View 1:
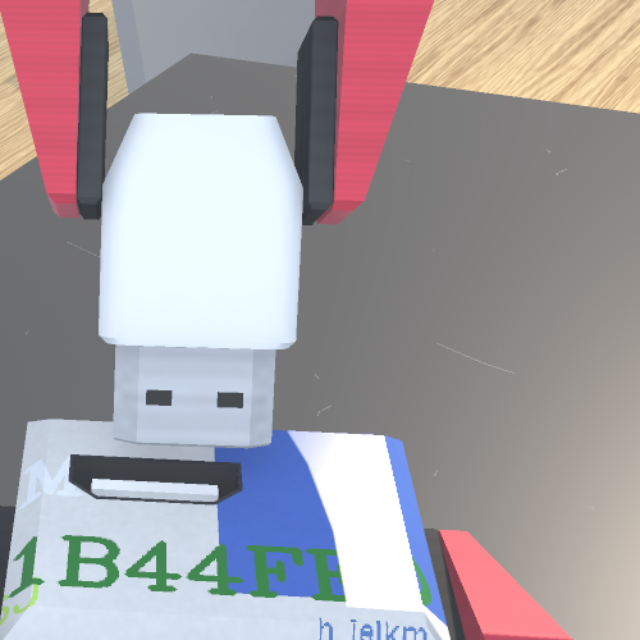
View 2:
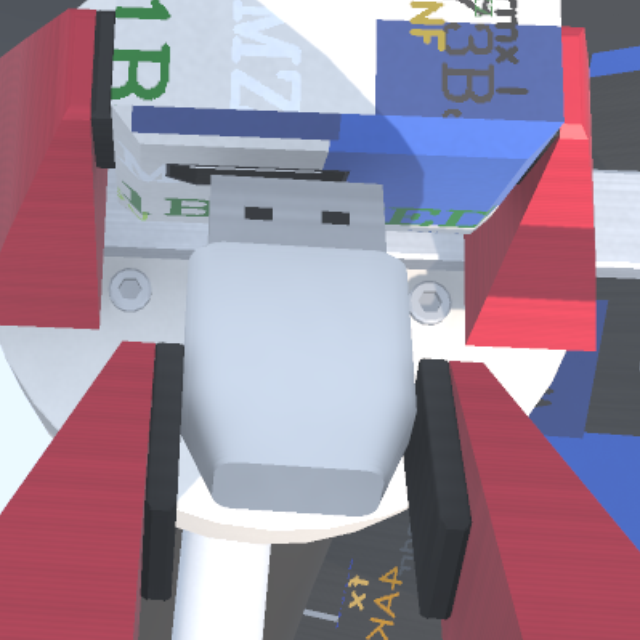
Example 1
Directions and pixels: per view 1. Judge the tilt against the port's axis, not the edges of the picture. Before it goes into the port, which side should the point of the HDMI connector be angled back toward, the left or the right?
It should be angled back toward the left.
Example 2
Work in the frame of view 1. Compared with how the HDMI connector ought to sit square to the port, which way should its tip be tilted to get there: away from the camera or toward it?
Away from the camera
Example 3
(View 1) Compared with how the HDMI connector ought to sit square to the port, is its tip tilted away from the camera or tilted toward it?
Toward it
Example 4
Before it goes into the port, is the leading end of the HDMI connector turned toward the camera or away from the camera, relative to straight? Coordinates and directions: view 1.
toward
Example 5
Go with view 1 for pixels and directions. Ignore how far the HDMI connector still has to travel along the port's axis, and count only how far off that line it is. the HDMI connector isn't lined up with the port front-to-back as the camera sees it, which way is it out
back, away from the camera
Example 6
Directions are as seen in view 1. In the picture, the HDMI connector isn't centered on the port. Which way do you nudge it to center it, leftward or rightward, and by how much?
Leftward, 2.9 mm
